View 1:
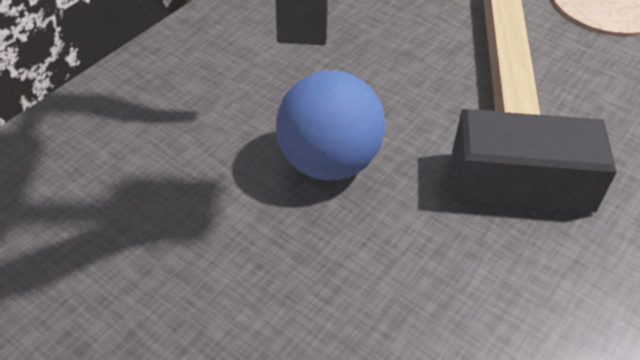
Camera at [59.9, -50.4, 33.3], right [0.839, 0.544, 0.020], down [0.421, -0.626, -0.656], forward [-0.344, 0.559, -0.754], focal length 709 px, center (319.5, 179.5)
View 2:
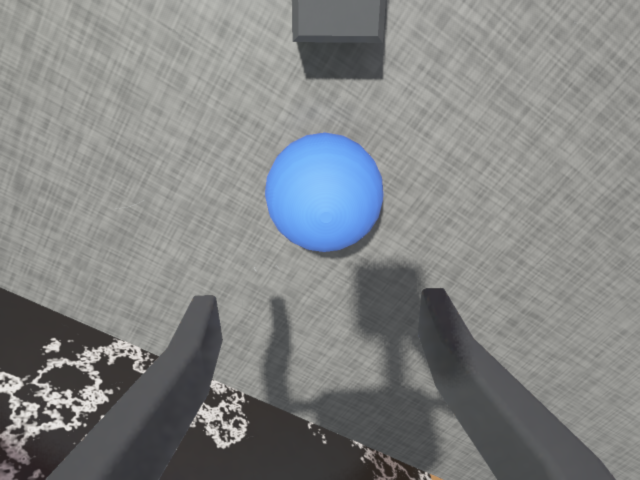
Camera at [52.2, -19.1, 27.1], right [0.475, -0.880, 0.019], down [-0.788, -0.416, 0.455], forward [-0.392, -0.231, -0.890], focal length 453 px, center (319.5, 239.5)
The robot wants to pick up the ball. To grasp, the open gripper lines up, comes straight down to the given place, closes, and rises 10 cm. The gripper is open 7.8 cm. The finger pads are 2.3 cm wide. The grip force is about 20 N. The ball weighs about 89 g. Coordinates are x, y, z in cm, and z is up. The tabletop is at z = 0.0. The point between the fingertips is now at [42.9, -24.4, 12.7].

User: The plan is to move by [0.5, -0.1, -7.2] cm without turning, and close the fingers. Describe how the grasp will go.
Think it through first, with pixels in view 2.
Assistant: Open fingertips: [248, 230] and [396, 226]
Their height above the table: 5.5 cm
Way in: clear.
The fingers overlap it by 1.0 cm from their tips.
They meet a corner or a slope.
That's too steep for friction to hold.
Answer: It slips out of the fingers as they lift.

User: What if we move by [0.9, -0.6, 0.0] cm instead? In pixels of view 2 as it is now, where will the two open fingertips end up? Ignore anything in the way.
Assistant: [243, 309] and [445, 303]

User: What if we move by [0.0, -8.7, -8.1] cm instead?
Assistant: [380, 291] and [511, 286]
